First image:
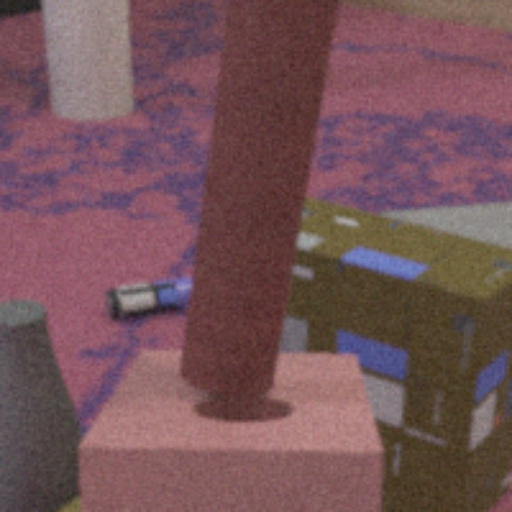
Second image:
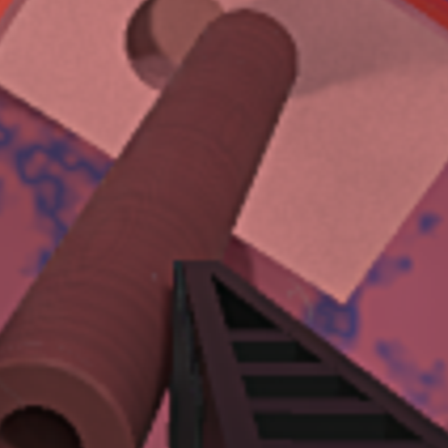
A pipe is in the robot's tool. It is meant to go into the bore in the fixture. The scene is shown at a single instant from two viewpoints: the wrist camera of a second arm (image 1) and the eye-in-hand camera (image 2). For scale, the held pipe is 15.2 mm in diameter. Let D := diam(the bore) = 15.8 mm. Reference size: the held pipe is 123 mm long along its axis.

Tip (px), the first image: [226, 376]
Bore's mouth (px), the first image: [243, 409]
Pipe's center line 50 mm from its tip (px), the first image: [276, 54]
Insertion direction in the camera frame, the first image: [-0.02, 0.97, 0.25]
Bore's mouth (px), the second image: [179, 41]
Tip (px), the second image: [245, 62]
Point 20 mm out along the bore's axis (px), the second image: [187, 73]
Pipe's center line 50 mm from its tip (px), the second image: [188, 167]
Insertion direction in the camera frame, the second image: [-0.01, -0.30, 0.95]
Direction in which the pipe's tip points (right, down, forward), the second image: [0.21, -0.32, 0.92]
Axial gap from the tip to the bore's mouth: 2.9 mm
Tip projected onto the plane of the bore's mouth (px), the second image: [243, 57]
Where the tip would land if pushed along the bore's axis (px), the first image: [226, 394]

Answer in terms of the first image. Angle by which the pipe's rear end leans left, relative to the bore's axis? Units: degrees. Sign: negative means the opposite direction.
-8

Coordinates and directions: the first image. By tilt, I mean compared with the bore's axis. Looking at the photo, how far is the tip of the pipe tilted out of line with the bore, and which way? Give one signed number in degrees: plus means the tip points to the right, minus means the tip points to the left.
-8°

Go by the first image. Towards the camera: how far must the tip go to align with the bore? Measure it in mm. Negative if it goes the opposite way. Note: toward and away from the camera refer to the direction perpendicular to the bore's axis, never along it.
+9.2

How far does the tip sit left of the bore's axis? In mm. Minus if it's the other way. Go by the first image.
+2.7

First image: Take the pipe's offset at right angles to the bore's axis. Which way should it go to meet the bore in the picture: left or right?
Right

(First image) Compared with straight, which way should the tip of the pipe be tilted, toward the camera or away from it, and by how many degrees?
Toward the camera, 10°

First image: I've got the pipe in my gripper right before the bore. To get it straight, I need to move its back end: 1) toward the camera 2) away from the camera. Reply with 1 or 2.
2
